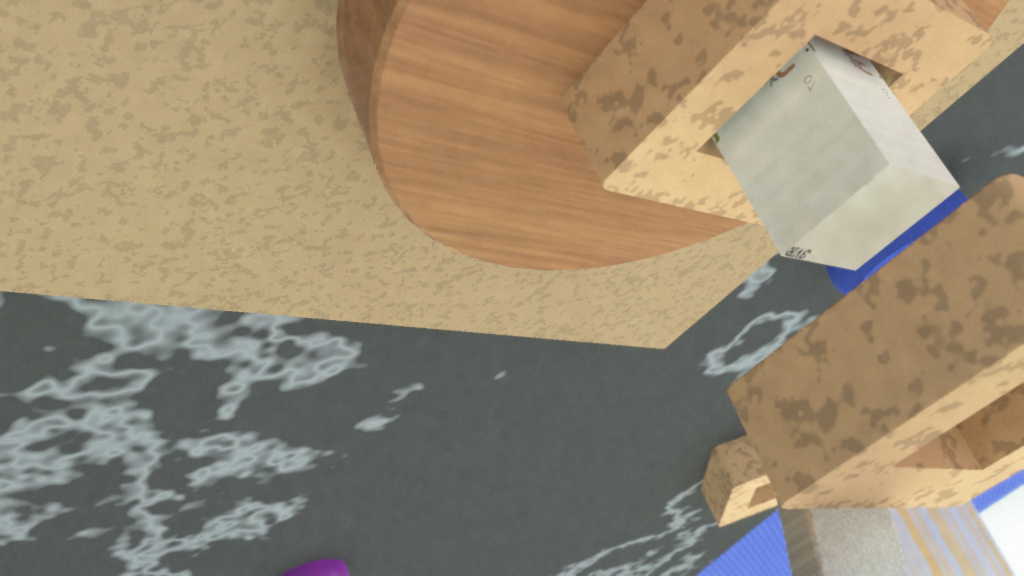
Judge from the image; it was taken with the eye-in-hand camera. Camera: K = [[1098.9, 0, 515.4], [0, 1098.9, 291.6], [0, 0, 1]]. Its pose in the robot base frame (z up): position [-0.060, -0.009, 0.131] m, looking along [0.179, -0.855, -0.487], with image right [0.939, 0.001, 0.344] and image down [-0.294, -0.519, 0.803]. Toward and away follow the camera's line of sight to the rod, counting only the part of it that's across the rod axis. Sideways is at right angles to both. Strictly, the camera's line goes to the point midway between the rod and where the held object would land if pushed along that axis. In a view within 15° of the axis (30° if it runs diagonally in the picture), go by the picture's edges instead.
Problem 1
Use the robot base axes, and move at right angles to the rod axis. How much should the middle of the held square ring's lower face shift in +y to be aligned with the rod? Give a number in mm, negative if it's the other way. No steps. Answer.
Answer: 2.8

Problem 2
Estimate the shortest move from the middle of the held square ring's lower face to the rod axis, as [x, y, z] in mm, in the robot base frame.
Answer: [-3.6, 2.8, 0.0]

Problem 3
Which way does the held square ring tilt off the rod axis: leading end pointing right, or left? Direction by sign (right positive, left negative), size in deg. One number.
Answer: 1

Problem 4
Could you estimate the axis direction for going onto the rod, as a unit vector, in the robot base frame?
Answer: [0.00, 0.00, -1.00]

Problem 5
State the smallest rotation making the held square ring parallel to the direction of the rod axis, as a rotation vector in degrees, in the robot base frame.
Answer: [1, 2, 0]

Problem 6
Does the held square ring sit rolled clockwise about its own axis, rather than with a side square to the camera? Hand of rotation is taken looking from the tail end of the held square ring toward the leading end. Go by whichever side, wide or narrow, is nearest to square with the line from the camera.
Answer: no

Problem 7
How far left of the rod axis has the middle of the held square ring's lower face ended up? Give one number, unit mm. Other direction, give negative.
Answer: -1.6

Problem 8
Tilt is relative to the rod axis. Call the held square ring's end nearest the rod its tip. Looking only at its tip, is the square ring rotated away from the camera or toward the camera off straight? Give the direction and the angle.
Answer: Away from the camera, 2°

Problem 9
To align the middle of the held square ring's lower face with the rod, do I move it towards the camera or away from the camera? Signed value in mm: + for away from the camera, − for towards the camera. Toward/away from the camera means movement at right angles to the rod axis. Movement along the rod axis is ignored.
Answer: -4.3

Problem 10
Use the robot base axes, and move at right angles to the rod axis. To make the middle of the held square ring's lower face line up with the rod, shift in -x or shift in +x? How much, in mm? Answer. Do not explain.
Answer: 3.6 mm -x

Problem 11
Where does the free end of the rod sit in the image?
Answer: (871, 221)

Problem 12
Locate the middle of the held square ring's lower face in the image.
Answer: (944, 311)

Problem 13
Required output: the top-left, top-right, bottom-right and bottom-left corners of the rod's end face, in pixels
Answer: (781, 255), (889, 163), (960, 187), (855, 270)

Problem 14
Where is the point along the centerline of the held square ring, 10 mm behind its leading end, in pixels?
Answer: (982, 373)

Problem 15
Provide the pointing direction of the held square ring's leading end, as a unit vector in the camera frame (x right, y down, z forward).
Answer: [-0.31, -0.80, 0.51]

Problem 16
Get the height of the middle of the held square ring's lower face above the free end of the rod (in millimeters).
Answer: 15.3

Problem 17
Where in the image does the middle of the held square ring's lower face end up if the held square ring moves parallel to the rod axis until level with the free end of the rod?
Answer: (887, 225)

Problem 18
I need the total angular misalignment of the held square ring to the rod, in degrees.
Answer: 3
